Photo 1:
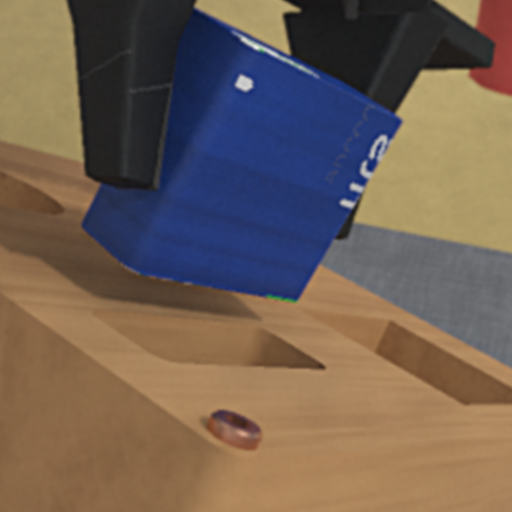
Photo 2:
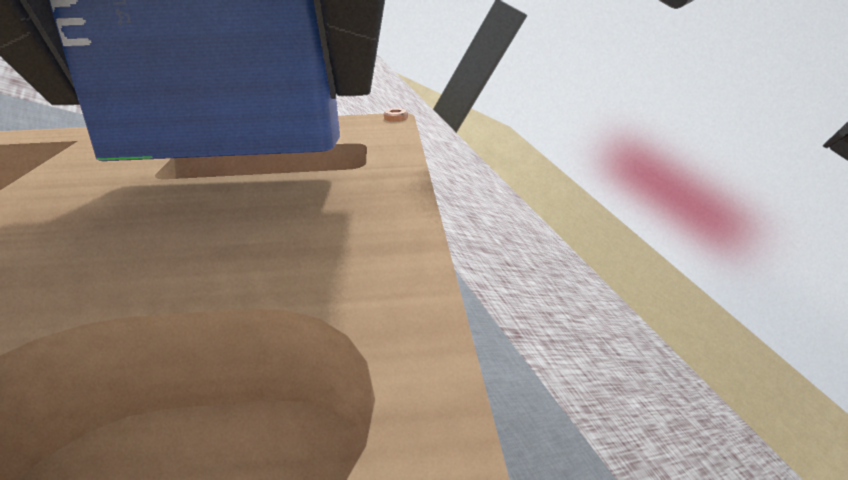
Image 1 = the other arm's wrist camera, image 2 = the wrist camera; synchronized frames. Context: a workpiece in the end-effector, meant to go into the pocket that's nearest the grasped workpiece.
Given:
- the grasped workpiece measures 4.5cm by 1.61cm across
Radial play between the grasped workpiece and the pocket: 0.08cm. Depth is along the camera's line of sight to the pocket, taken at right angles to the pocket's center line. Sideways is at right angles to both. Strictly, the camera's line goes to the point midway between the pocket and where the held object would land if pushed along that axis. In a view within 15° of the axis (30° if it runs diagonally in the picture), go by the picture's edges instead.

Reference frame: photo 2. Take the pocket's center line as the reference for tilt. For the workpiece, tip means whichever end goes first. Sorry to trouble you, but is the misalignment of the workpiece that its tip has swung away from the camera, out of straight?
No

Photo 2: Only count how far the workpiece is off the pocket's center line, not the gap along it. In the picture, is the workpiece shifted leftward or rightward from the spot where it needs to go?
It's shifted leftward.

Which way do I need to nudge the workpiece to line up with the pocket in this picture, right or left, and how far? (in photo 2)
Right, 8 mm

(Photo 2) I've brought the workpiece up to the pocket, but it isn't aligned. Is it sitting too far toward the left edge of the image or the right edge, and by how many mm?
The left edge, 8 mm

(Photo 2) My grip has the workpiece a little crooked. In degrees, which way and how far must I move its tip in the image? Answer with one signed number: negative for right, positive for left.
-1.8°

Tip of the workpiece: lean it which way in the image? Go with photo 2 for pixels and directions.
Right

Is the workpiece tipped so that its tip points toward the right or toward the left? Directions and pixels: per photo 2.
Its tip points toward the left.

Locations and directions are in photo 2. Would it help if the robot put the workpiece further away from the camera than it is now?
Yes

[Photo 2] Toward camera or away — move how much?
12 mm away from the camera.

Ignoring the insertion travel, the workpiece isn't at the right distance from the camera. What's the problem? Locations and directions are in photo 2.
It's too close to the camera.
